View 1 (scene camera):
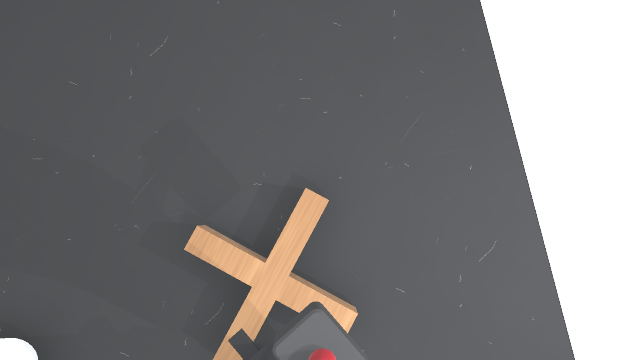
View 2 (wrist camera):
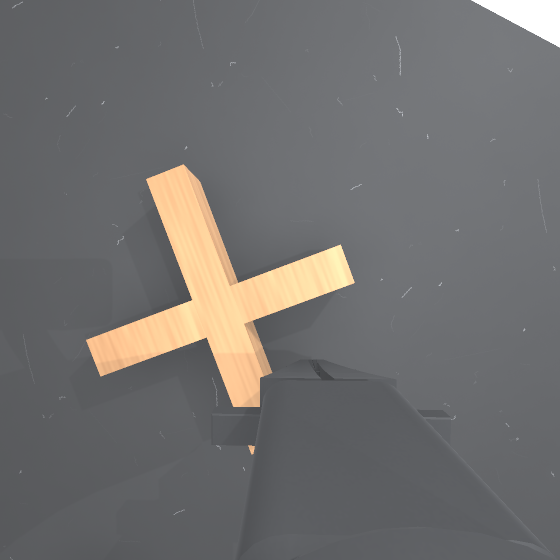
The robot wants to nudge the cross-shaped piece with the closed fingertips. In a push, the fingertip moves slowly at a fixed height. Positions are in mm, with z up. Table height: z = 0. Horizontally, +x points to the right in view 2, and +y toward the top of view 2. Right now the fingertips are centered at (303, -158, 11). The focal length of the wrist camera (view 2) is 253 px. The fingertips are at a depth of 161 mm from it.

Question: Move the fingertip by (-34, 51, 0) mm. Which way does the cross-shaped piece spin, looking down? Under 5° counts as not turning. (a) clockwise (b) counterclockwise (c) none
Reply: b

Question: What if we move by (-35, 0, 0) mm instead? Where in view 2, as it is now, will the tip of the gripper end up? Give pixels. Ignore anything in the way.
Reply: (257, 365)
